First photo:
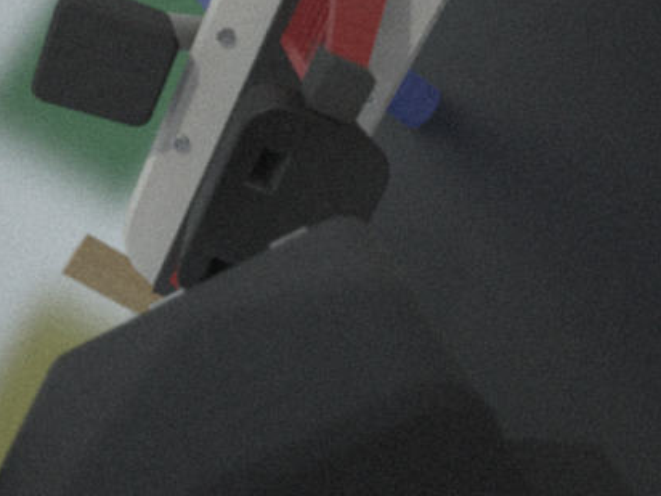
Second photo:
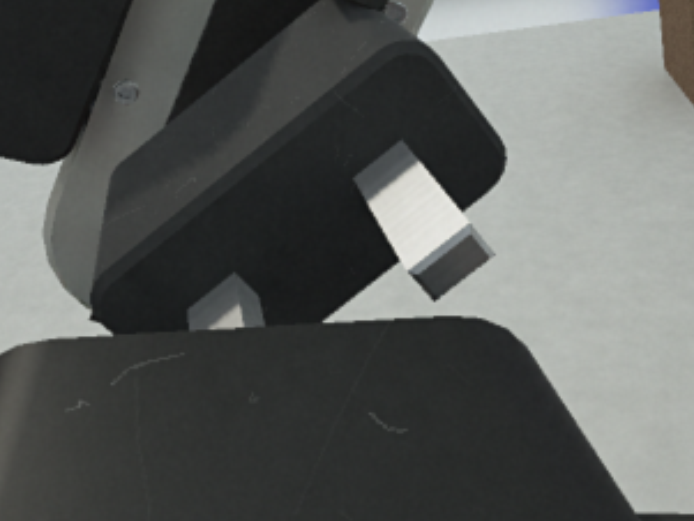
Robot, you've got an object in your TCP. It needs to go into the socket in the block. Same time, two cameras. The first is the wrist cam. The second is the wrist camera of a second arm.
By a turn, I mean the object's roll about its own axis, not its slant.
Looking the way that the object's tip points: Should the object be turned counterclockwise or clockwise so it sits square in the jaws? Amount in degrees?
Clockwise, 29 deg
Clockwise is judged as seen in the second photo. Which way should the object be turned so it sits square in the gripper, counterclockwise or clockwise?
Counterclockwise
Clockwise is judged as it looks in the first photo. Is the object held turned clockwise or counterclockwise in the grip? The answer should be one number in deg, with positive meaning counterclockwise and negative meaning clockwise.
29
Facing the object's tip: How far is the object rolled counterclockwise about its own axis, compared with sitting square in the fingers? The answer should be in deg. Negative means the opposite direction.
-29
